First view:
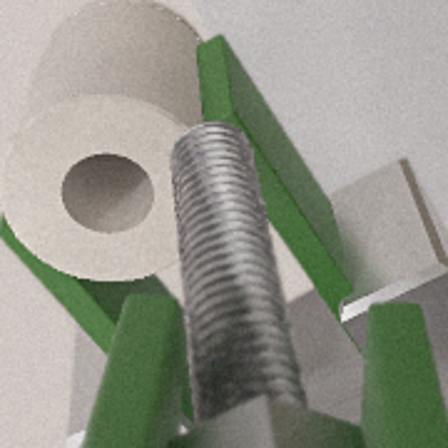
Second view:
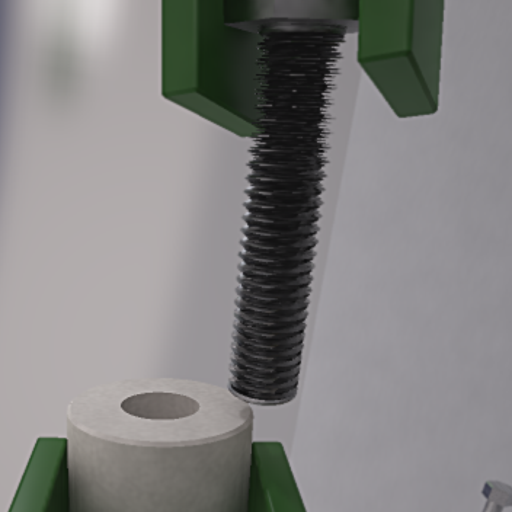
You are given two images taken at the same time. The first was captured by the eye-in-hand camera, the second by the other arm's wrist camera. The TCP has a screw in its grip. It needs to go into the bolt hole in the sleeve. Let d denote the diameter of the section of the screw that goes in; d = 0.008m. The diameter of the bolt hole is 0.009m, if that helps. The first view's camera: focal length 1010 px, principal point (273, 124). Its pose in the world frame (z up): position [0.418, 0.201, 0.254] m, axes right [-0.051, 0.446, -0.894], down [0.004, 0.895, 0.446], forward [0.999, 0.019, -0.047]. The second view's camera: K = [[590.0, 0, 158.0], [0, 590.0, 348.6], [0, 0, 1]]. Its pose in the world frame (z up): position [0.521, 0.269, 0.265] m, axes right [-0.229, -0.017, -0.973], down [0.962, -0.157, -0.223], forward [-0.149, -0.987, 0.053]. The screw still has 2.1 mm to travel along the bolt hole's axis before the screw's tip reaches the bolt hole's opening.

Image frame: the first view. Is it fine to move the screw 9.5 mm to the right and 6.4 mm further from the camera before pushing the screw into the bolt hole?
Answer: Not yet. That move goes the wrong way. Swing the screw's back end 5 deg to the left and 6 deg nearer to the camera, pivoting on its tip. Shift the screw 9.5 mm to the left and 6.4 mm further from the camera. Then slide it straight in.
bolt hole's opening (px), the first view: (107, 194)
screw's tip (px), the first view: (211, 154)
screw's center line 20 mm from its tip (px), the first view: (234, 300)
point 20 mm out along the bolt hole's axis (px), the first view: (86, 320)
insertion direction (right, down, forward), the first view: [-0.06, -0.44, 0.89]
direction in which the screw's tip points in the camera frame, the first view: [-0.14, -0.54, 0.83]
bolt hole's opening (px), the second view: (160, 405)
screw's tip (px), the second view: (261, 390)
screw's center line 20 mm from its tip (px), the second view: (281, 211)
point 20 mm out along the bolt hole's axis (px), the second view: (163, 226)
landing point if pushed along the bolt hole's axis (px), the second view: (260, 408)
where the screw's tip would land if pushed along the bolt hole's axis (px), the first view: (211, 144)
